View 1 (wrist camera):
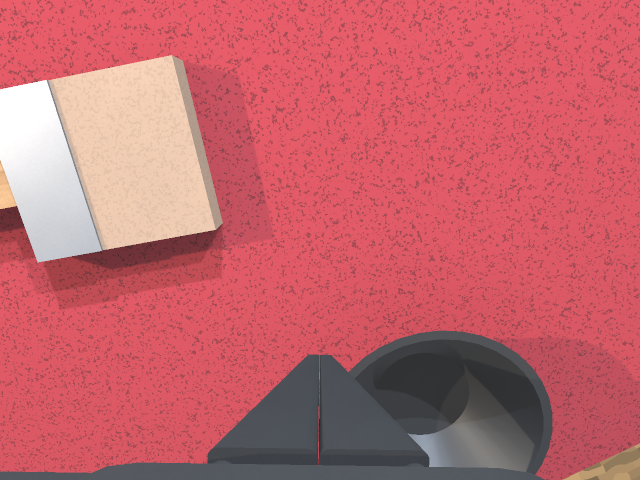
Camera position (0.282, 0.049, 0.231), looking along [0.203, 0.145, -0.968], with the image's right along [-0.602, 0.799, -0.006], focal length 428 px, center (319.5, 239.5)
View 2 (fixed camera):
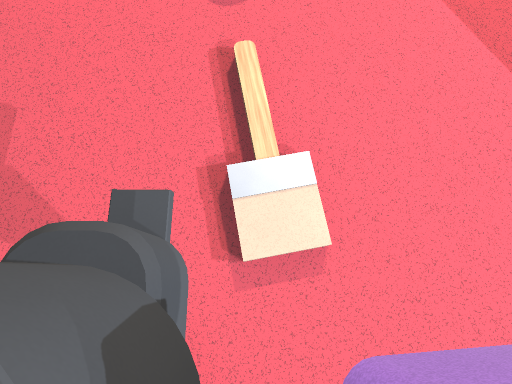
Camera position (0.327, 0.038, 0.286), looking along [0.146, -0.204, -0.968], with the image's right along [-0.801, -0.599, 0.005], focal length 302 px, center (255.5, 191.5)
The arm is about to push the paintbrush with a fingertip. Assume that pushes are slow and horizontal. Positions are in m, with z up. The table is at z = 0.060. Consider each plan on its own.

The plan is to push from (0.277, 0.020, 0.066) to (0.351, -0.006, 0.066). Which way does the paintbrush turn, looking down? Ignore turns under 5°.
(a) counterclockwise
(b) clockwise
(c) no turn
b

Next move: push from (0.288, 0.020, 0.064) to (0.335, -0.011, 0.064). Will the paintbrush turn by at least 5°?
No

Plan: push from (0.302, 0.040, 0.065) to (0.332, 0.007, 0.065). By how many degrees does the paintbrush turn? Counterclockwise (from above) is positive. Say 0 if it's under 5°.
0
